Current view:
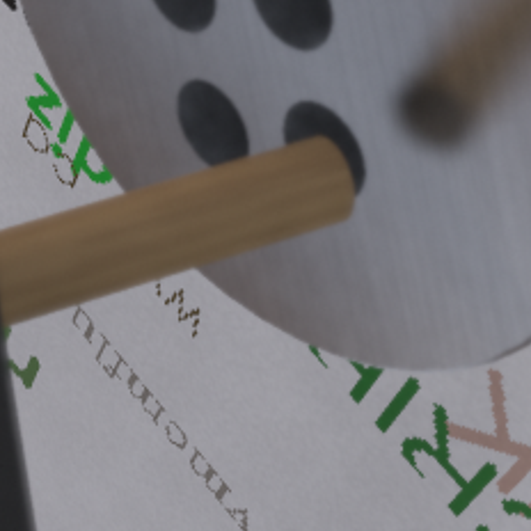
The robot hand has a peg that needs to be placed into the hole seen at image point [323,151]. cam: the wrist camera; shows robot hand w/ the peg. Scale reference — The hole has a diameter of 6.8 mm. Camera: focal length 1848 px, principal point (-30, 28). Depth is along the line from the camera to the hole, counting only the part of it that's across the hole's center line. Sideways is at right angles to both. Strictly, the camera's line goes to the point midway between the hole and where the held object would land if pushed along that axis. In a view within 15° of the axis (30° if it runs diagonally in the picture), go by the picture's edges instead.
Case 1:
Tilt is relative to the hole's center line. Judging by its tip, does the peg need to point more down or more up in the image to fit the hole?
up

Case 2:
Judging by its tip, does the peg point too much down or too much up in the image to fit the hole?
down

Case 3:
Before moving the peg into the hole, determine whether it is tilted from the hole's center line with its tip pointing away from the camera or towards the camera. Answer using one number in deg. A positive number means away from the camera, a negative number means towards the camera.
-9

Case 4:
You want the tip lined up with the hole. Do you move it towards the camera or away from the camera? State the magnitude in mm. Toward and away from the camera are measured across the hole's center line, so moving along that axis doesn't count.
5 mm away
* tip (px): (329, 179)
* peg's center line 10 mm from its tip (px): (177, 225)
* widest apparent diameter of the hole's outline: 111 px
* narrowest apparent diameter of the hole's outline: 67 px
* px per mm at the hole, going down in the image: 16.4
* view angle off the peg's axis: 62°
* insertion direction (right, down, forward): [0.78, -0.37, 0.50]
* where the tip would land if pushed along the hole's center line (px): (382, 147)
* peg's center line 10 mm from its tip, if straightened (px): (205, 253)
